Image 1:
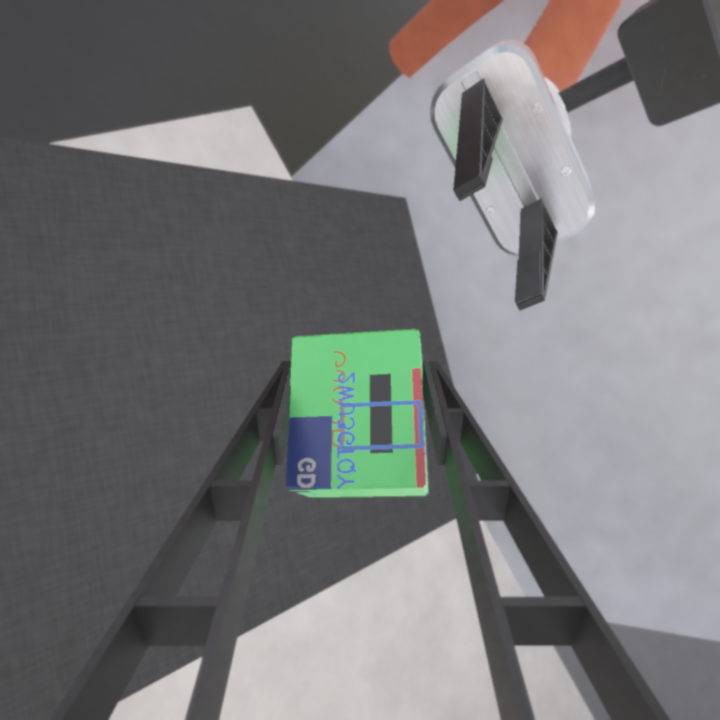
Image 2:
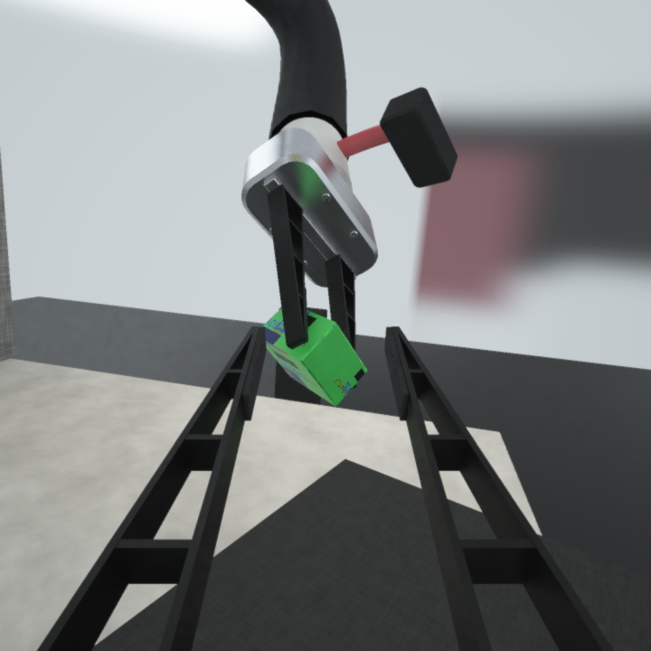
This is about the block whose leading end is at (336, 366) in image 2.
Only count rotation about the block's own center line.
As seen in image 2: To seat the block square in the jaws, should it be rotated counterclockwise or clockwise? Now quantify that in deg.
Counterclockwise, 8.6 degrees
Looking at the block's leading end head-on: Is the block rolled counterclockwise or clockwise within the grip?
Clockwise
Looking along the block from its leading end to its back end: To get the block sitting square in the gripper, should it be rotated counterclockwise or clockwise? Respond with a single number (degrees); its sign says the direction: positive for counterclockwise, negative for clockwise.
+8.6
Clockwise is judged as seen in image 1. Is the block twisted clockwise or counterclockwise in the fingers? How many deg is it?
Counterclockwise, 8.6 degrees
